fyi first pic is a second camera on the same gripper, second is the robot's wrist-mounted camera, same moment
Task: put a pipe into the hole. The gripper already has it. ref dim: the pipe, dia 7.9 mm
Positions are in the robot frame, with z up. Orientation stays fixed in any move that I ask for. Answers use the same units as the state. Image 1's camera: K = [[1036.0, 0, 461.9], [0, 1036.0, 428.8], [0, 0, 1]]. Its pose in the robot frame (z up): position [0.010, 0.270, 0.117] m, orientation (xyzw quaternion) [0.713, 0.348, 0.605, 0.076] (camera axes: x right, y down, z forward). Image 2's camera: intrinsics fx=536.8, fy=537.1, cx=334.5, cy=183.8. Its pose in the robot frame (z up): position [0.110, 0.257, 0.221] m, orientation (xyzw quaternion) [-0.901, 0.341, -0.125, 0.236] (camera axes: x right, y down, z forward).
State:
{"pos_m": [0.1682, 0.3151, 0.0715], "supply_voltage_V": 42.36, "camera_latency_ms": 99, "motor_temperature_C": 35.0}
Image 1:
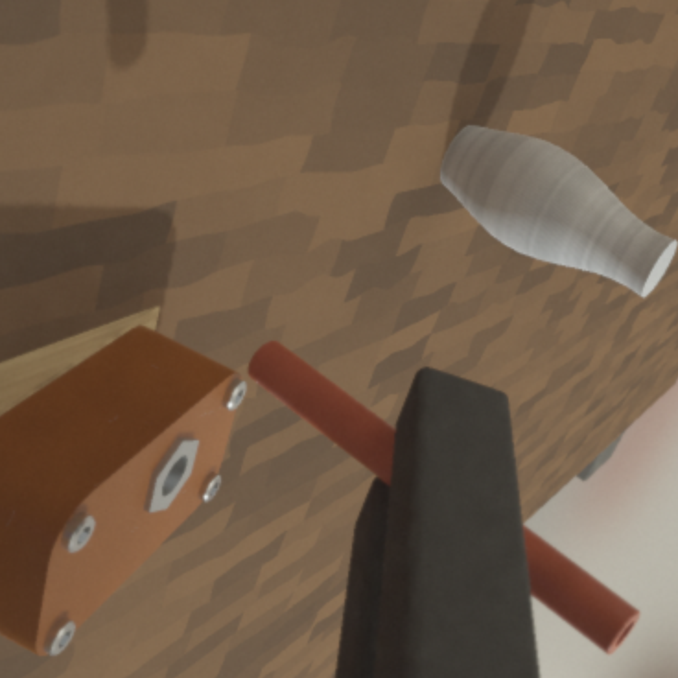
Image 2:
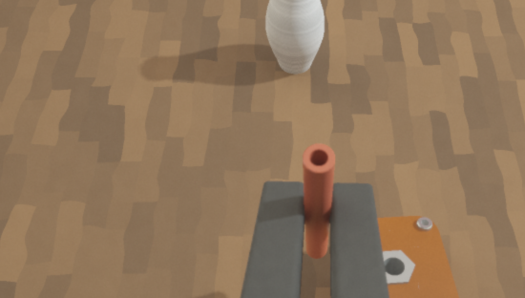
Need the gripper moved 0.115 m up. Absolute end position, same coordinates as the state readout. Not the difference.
[0.1682, 0.3151, 0.1865]
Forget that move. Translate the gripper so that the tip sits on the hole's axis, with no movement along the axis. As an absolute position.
[0.1898, 0.2941, 0.0723]
